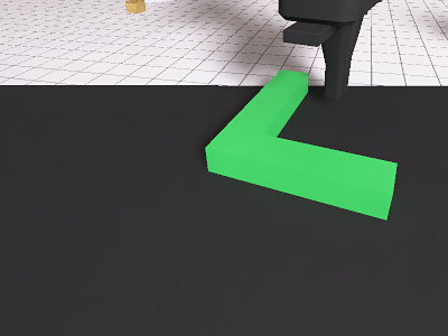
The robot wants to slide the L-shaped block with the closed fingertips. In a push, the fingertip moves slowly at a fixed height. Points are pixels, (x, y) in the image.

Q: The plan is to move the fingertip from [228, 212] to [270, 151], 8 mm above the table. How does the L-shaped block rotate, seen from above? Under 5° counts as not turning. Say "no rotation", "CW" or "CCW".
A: no rotation
